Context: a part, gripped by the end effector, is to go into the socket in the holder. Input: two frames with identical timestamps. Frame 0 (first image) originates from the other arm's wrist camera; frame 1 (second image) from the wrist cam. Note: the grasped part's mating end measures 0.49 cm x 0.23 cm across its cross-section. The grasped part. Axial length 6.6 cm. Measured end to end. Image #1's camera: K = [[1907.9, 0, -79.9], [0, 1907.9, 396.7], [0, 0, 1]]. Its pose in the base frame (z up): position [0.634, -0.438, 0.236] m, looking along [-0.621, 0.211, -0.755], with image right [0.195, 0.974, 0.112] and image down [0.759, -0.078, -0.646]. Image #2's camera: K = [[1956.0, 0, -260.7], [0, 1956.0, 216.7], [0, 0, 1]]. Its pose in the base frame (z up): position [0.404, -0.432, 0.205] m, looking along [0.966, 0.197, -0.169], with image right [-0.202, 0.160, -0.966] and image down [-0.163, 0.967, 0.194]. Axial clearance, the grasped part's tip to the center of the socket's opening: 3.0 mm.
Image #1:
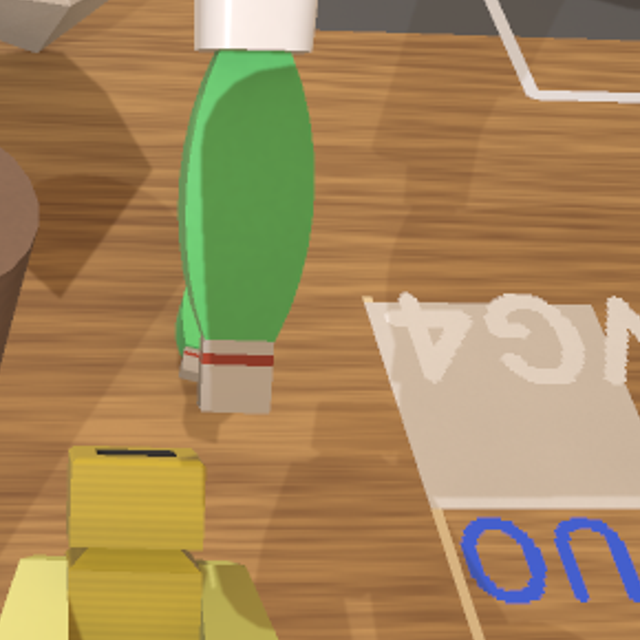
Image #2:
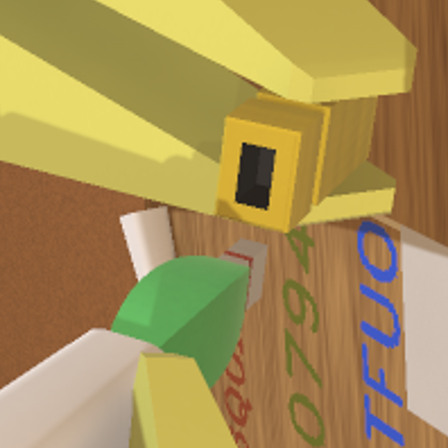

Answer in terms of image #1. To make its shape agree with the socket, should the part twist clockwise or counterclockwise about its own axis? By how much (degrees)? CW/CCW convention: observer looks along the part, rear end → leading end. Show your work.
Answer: Across its leading end, its midline runs from [198, 409] to [267, 411]
Matched to the socket, that would run from [198, 409] to [267, 411]
So it's rolled about 0°
=> 0°
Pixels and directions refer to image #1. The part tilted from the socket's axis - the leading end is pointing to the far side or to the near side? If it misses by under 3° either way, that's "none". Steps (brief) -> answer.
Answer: If it were straight, the part would be seen about 83° from end-on
It's seen about 82° from end-on
Its rear end leans 83 - 82 = 1° to the near side, so its leading end points to the far side
=> none
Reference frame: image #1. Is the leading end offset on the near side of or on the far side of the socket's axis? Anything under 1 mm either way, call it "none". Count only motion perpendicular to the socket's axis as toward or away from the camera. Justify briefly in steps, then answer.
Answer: Image #1: leading end at [233, 410], socket at [135, 452]
Image #2: leading end at [252, 266], socket at [255, 176]
Let g be the gap along the axis, d the offset away from image #1's camera, and s the offset to the right in image #1
s ≈ 6.7 mm
In image #1 it looks 3.2 mm out along the axis: 0.99 g + 0.14 d = 3.2
In image #2 it looks 5.6 mm across the axis (down is positive): 0.84 d + 0.54 s = 5.6
Solving: g = 2.9 mm, d = 2.4 mm
=> Far side
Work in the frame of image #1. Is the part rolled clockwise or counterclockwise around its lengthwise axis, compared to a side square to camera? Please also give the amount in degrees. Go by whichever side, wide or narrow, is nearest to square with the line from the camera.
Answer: 7° counterclockwise
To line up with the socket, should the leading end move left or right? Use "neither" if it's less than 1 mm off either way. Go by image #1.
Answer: Left
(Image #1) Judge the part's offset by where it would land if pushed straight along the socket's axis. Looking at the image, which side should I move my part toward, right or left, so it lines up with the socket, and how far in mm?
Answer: Left, 6.7 mm
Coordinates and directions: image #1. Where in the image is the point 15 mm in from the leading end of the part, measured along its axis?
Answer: [244, 197]
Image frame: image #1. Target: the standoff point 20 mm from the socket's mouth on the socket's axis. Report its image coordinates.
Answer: [145, 166]
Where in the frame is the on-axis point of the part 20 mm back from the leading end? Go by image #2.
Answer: [151, 355]
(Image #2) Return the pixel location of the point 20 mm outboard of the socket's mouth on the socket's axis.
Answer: [162, 255]
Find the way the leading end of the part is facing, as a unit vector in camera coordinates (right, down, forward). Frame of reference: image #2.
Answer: [0.58, -0.32, 0.74]
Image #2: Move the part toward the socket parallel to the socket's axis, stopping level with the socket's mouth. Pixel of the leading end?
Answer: [264, 255]
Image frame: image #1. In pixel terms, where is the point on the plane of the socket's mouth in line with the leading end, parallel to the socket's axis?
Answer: [231, 451]
